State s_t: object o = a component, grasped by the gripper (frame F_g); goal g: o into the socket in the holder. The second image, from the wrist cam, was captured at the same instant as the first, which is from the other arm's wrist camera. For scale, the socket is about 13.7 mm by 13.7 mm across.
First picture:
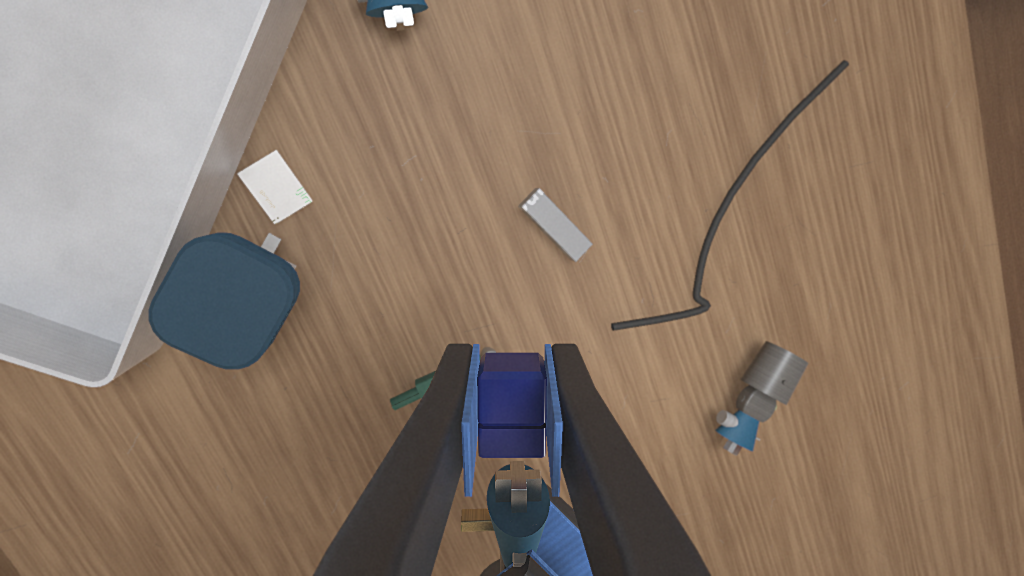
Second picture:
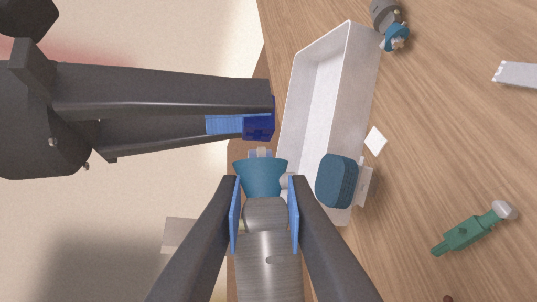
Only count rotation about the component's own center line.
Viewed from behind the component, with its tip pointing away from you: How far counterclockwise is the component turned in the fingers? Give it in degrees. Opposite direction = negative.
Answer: -10
